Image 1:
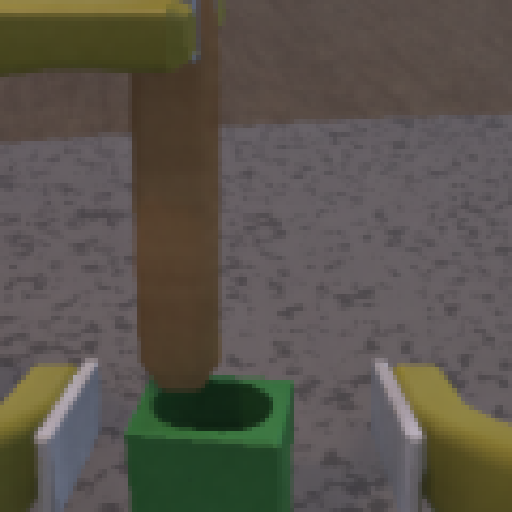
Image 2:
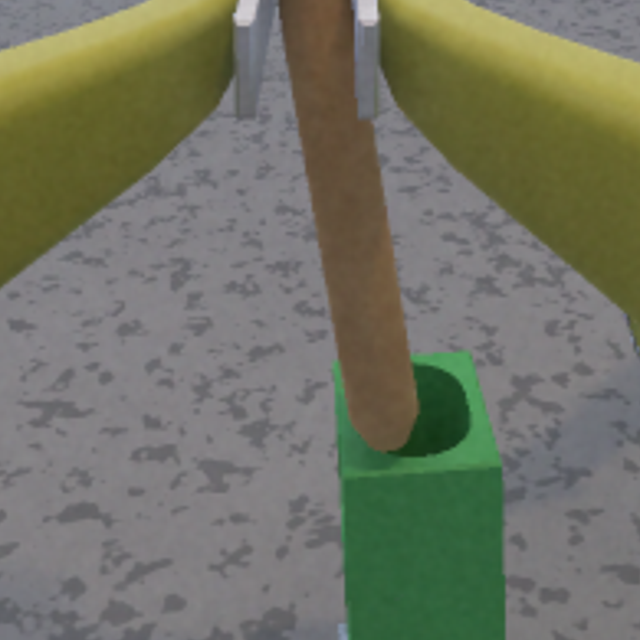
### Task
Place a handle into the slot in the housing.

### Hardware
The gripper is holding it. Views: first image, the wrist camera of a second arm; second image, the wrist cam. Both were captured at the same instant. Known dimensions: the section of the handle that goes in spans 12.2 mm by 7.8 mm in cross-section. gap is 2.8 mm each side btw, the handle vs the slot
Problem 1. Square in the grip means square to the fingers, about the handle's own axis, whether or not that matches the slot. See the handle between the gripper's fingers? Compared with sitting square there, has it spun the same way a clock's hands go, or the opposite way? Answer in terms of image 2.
It has spun the opposite way to a clock's hands, by 5.9°.
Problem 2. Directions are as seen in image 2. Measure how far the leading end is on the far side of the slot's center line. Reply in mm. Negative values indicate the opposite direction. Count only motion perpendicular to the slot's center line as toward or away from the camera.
-5.7
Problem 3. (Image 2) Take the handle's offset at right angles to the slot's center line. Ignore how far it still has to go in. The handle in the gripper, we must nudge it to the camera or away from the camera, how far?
Away from the camera, 5.7 mm.
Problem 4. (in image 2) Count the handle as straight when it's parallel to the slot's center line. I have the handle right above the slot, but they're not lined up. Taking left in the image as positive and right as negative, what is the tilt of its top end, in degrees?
6.3°
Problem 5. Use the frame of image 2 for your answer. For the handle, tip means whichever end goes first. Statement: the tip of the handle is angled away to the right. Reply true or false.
true
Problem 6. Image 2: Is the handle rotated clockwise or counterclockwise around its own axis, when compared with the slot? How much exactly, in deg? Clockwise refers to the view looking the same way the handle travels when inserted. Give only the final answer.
counterclockwise, 3.0°
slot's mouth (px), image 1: (212, 405)
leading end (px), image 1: (180, 383)
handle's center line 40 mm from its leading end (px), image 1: (175, 114)
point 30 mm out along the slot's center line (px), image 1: (206, 212)
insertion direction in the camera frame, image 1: [0.01, 0.87, 0.49]
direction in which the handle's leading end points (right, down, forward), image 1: [-0.01, 0.92, 0.39]
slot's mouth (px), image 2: (411, 407)
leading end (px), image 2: (386, 430)
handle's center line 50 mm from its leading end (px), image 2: (316, 14)
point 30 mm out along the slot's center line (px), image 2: (403, 172)
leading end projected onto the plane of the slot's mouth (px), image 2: (386, 438)
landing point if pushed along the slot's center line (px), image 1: (180, 389)
